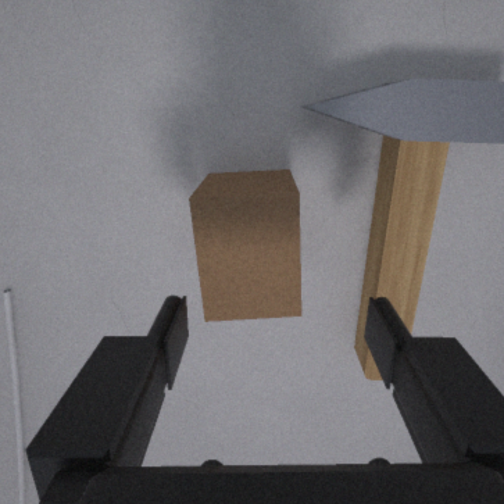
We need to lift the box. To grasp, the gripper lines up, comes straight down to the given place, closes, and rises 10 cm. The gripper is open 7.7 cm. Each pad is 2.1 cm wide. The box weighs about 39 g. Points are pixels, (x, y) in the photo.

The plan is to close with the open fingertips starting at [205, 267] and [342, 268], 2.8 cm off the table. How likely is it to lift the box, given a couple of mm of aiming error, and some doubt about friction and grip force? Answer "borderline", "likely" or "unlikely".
borderline
